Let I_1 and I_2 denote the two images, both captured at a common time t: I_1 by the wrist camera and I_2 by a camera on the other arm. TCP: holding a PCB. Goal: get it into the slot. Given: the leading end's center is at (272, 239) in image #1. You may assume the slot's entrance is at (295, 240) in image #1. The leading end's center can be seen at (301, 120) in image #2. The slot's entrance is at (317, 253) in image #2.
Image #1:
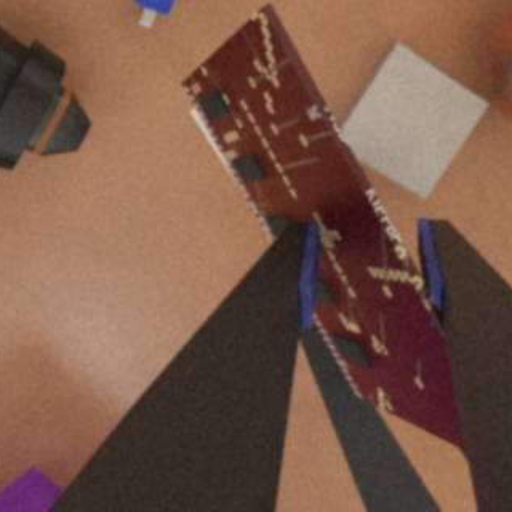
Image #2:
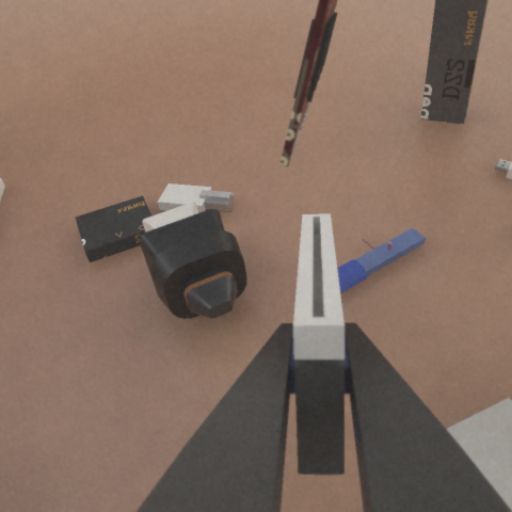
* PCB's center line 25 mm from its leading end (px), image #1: (310, 241)
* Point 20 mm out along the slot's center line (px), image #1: (295, 244)
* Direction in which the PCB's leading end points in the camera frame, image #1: [-0.33, 0.12, 0.94]
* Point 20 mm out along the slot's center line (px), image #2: (316, 177)
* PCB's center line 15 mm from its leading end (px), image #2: (316, 58)
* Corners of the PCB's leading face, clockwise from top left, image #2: (308, 93), (313, 95), (288, 164), (280, 162)
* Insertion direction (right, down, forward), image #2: [0.04, 0.95, 0.31]
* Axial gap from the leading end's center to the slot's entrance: 3.4 cm
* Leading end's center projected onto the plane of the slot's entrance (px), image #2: (304, 249)
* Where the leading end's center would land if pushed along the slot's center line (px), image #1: (275, 235)

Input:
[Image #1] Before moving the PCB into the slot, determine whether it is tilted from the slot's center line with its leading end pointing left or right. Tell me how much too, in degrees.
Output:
Left, 18°

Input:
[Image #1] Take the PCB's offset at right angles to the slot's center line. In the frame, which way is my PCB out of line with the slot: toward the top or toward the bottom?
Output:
top

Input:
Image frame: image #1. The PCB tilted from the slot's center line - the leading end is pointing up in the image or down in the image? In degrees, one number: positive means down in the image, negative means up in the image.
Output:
+1

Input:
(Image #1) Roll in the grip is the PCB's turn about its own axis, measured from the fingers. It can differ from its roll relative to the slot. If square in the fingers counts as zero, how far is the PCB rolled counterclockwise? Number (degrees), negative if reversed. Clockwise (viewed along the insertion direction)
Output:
+30

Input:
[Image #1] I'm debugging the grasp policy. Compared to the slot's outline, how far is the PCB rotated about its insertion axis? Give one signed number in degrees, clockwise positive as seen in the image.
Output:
3°

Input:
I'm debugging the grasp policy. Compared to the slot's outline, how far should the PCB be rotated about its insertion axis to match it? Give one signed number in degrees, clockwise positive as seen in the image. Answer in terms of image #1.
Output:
-3°

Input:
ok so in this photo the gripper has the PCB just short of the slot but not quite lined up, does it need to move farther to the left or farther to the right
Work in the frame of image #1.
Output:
farther to the right

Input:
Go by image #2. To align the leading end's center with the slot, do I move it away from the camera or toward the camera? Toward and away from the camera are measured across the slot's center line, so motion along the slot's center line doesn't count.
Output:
Toward

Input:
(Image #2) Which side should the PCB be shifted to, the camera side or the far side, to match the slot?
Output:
The camera side, 4 mm.
